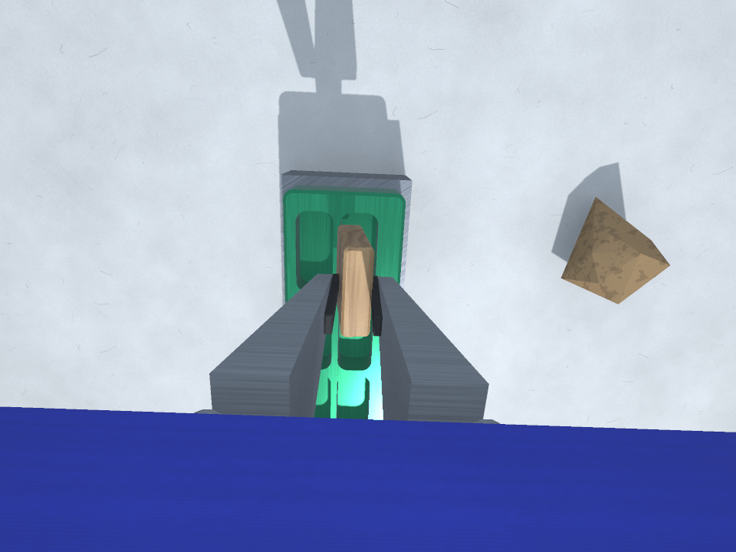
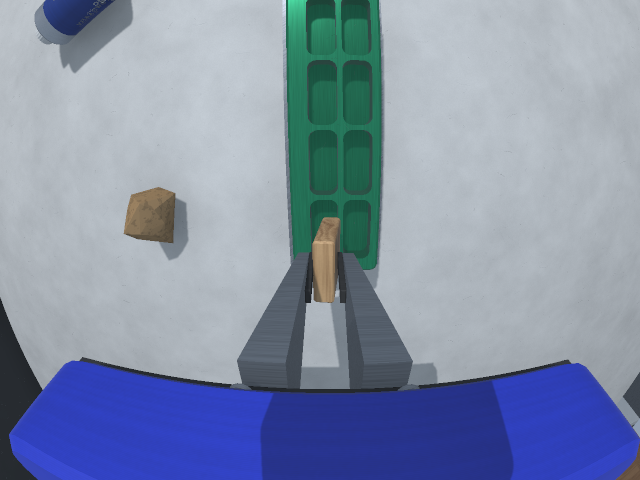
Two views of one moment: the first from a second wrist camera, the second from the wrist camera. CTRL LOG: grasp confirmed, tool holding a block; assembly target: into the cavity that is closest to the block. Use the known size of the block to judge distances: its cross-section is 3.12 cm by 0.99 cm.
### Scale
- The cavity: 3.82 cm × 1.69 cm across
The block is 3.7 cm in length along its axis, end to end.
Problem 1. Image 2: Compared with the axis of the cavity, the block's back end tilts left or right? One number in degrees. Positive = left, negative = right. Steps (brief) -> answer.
Leading end at (331, 243)
30 mm back along its center line: (325, 267)
If it were straight, that would be at (332, 267)
The difference has a component of 6.8 px left
At about 2.13 px/mm, that's 6.8 / 2.13 = 3.2 mm
Its back end leans asin(3.2 / 30) = 6° that way, so its leading end points right
Answer: 6
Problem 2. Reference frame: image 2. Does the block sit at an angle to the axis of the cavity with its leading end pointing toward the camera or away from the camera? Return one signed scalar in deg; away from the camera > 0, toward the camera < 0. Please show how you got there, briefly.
Leading end at (331, 243)
30 mm back along its center line: (325, 267)
If it were straight, that would be at (332, 267)
The difference has a component of 0.1 px away from the camera
At about 1.91 px/mm, that's 0.1 / 1.91 = 0.1 mm
Its back end leans asin(0.1 / 30) = 0° that way
Answer: 0
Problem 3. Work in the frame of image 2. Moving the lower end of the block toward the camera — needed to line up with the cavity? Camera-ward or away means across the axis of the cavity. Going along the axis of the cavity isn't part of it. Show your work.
Image 2: leading end at (331, 243), cavity at (324, 230)
Image 1: leading end at (348, 261), cavity at (358, 254)
Let g be the gap along the axis, d the offset away from image 2's camera, and s the offset to the right in image 2
s ≈ 4.0 mm
In image 2 it looks 7.4 mm out along the axis: 0.33 g + 0.95 d - 0.03 s = 7.4
In image 1 it looks 3.0 mm out along the axis: 0.27 g - 0.96 d - 0.01 s = 3.0
Solving: g = 17.6 mm, d = 1.8 mm
Answer: Yes
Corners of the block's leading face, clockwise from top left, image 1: (339, 226), (359, 226), (356, 295), (337, 295)
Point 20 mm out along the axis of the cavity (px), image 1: (357, 267)
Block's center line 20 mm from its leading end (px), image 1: (352, 277)
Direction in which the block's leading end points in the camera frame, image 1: [-0.12, -0.32, 0.94]
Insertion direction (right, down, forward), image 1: [-0.02, -0.32, 0.95]
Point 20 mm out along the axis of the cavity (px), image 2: (324, 242)
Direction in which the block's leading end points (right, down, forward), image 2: [0.13, -0.36, 0.93]
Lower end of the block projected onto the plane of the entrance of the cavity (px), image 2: (330, 233)
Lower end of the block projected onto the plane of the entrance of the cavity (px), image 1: (349, 250)
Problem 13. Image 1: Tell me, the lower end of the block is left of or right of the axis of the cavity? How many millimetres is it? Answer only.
Left, 4.1 mm
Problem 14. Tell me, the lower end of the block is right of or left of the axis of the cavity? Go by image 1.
Left
